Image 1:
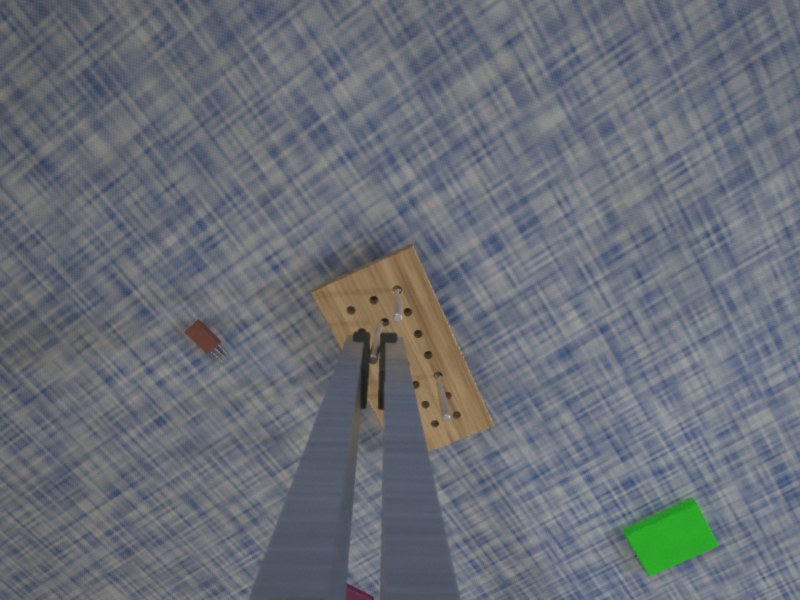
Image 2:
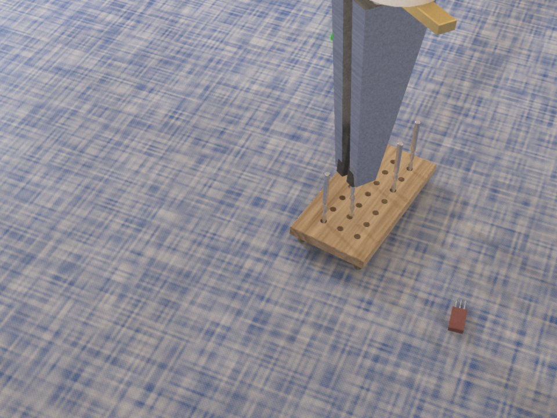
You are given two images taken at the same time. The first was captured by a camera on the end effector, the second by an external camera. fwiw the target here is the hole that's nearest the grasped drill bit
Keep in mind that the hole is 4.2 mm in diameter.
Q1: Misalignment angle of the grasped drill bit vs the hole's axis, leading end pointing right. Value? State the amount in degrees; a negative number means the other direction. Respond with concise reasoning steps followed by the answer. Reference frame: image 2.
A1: Leading end at (351, 215)
20 mm back along its center line: (352, 194)
If it were straight, that would be at (354, 192)
The difference has a component of 2.0 px left
At about 1.69 px/mm, that's 2.0 / 1.69 = 1.2 mm
Its rear end leans asin(1.2 / 20) = 3° that way, so its leading end points right
So: +3
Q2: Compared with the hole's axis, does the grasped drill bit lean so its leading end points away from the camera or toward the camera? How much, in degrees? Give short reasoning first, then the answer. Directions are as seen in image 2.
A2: If it were straight, the grasped drill bit would be seen about 44° from end-on
It's seen about 39° from end-on
Its rear end leans 44 - 39 = 5° toward the camera, so its leading end points away from the camera
So: Away, 5°
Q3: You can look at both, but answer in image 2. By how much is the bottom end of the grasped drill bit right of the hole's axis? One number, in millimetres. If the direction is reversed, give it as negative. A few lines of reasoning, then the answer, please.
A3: Leading end at (351, 215), hole at (349, 216)
Gap along the axis ≈ 2.9 mm
Pushed straight in, it lands at (351, 218)
Its miss has a component of 1.8 px right
Scale that way ≈ 1.64 px/mm
Offset = 1.8 / 1.64 = 1.1 mm
So: +1.1
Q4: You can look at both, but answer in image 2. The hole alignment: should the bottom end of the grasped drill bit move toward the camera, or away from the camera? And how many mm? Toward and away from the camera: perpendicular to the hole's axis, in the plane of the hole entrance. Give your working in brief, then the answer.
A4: Image 2: leading end at (351, 215), hole at (349, 216)
Image 1: leading end at (380, 324), hole at (384, 322)
Let g be the gap along the axis, d the offset away from image 2's camera, and s the offset to the right in image 2
s ≈ 1.1 mm
In image 2 it looks 1.0 mm out along the axis: 0.69 g + 0.73 d = 1.0
In image 1 it looks -1.7 mm across the axis (right is positive): 0.8 d - 0.61 s = -1.7
Solving: g = 2.8 mm, d = -1.3 mm
So: Away, 1.3 mm
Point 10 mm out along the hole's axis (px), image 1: (384, 329)
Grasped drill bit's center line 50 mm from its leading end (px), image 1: (373, 357)
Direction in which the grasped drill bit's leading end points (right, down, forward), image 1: [0.02, -0.21, 0.98]
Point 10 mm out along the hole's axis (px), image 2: (351, 205)
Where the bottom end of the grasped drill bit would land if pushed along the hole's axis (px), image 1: (381, 322)
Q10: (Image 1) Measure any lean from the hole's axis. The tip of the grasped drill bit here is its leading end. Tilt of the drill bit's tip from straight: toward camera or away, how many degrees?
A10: Away, 6°
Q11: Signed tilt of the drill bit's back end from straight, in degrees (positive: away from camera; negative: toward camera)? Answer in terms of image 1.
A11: -6°
